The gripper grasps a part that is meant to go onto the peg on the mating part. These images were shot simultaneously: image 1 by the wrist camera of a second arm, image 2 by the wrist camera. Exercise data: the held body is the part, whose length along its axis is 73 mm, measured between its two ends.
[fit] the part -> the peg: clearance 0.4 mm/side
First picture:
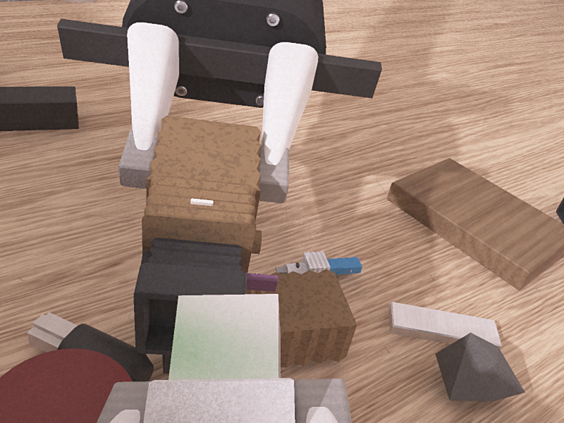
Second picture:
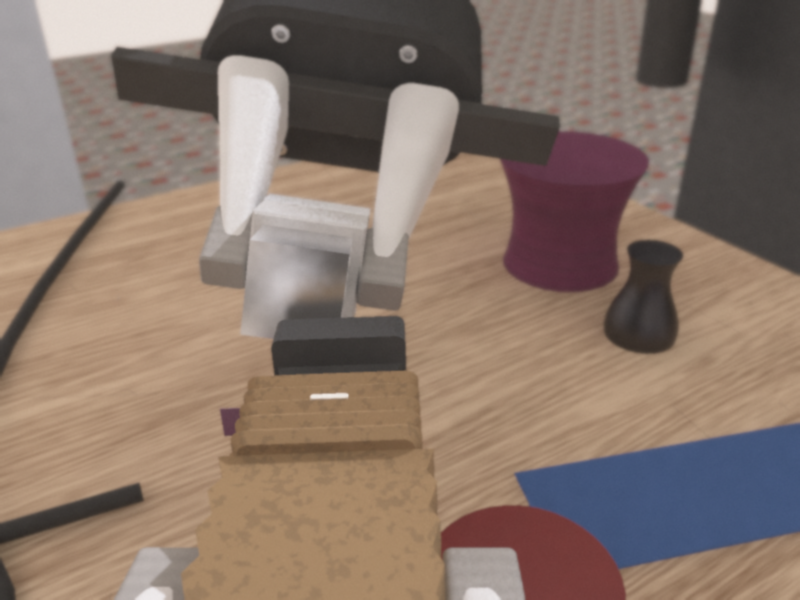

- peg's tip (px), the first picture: [233, 316]
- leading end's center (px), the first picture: [188, 328]
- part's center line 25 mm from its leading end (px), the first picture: [197, 250]
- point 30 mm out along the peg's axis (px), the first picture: [238, 203]
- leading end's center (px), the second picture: [344, 371]
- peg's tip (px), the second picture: [294, 294]
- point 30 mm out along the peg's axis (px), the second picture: [272, 343]
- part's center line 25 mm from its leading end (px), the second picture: [337, 449]
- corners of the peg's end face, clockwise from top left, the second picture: [249, 239], [349, 254], [336, 347], [240, 334]
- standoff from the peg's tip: 3.4 mm
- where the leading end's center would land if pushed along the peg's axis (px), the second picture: [345, 365]
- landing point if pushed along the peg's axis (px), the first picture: [186, 342]
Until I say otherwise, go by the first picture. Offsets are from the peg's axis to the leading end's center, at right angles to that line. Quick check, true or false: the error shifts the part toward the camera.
False
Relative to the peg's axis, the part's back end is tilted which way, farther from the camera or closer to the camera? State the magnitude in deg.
11.0° farther
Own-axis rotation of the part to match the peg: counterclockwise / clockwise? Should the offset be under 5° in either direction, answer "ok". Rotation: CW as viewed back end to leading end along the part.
clockwise
